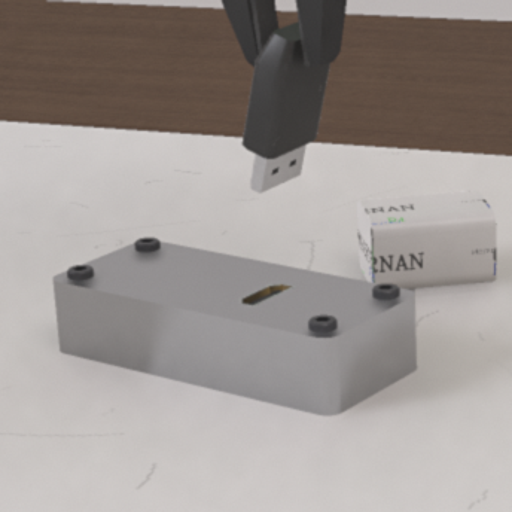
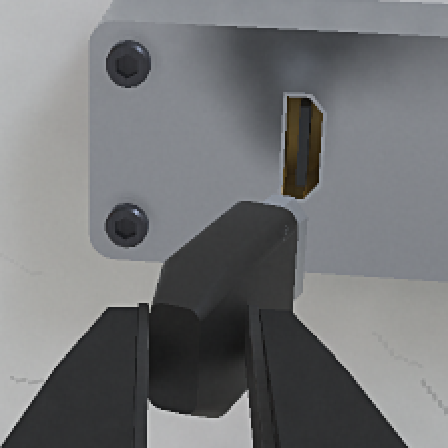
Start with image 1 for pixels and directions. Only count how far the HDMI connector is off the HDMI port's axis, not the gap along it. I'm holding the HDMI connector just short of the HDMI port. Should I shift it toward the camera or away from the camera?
I should shift it toward the camera.
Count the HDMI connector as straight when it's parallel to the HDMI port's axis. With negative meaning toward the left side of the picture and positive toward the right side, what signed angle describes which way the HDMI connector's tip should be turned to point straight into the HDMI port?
+12°
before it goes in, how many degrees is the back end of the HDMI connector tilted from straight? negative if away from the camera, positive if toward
+12°
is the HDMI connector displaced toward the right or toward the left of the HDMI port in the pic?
toward the right
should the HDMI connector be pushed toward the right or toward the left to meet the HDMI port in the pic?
toward the left
